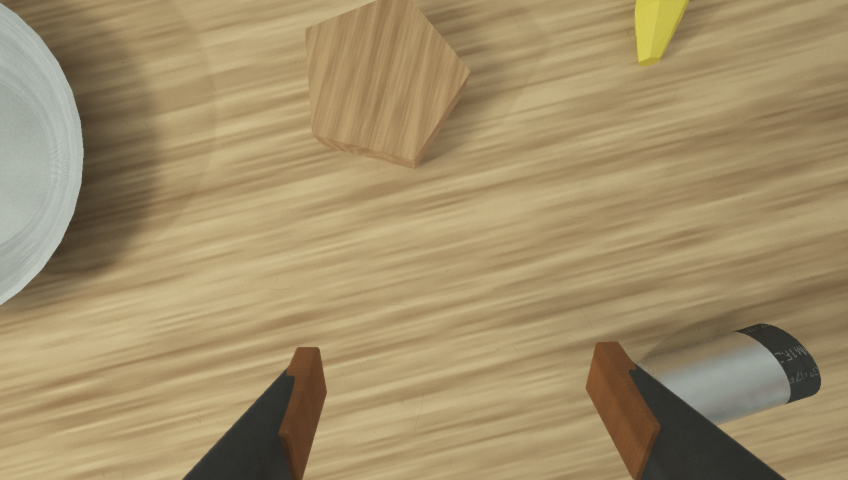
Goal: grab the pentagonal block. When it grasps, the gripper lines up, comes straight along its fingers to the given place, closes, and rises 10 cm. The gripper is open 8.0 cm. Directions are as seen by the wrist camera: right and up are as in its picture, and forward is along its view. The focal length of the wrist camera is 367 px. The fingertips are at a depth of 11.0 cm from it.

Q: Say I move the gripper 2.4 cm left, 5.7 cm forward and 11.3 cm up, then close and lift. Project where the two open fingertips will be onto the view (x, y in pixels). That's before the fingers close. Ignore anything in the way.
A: [304, 76] and [480, 74]

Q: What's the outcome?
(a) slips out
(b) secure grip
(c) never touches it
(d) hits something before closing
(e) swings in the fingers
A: b
